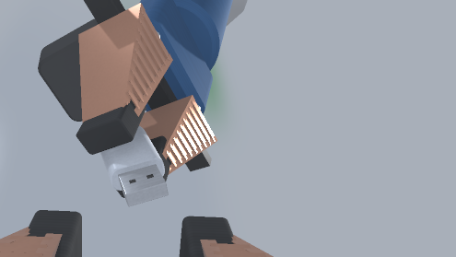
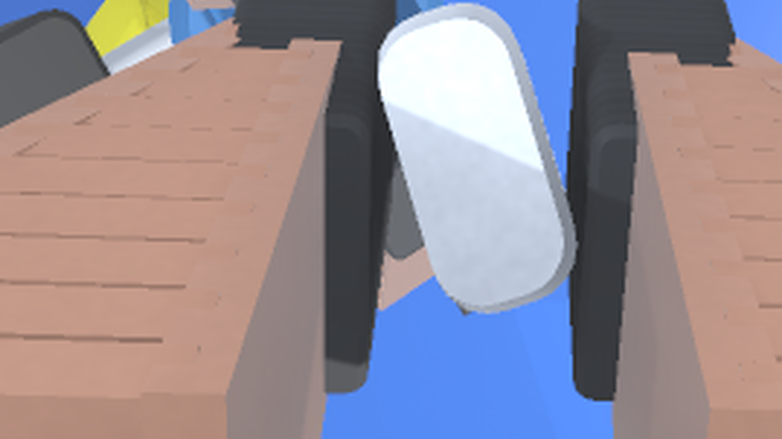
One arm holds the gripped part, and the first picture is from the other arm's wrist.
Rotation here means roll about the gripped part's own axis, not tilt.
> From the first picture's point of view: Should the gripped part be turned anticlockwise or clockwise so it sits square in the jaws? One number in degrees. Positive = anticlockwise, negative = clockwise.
19
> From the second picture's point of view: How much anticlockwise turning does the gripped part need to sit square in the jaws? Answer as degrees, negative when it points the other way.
-19
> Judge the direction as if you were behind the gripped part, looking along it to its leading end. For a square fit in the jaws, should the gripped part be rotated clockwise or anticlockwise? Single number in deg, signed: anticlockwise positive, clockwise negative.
-19
